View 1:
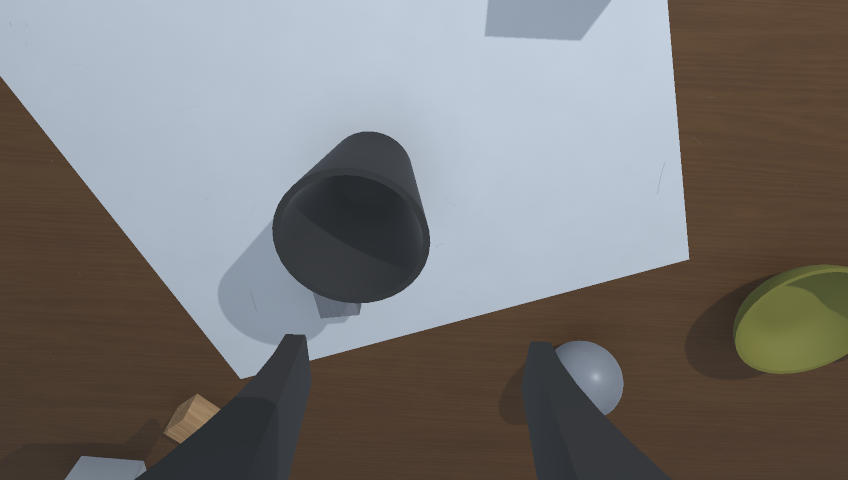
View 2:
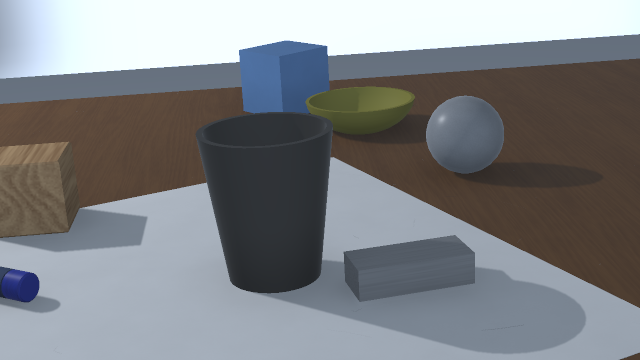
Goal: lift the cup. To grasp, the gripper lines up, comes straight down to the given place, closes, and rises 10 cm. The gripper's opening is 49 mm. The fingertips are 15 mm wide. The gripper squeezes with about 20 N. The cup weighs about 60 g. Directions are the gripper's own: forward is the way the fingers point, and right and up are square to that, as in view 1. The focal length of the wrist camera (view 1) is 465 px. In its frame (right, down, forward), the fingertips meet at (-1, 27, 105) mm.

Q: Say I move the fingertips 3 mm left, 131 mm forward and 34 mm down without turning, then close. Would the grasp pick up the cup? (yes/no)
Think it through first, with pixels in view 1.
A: Open fingertips: (368, 216) and (465, 219)
Their height above the table: 69 mm
Way in: clear.
The fingers overlap it by 17 mm from their tips.
Width at the pads: 7 mm
Once gripped, the pads press on it head-on.
Weight: about 60 g
Center of mass: (363, 199), 35 mm horizontally from the middle of where it's gripped
The pads can hold that.
Answer: yes

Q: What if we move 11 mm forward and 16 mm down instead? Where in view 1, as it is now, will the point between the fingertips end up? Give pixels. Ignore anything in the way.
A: (416, 374)

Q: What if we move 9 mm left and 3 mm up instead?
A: (376, 351)
